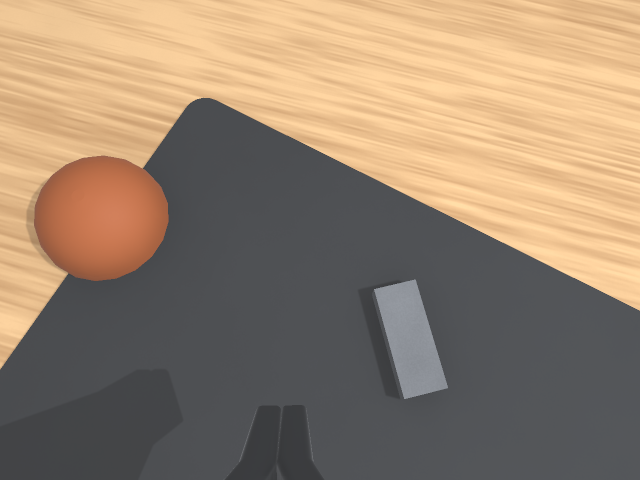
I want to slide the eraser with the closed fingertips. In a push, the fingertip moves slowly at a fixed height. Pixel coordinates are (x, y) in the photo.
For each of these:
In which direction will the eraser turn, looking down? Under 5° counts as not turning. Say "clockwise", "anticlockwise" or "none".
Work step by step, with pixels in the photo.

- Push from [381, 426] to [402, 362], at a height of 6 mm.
Center of mass: [408, 338]
Looking along the push, its line passes 1 mm right of the center of mass.
The fingertip meets that side 56° from head-on, so it slides along it, and the force ends up right of the center of mass.
That turns it counterclockwise.
Answer: anticlockwise
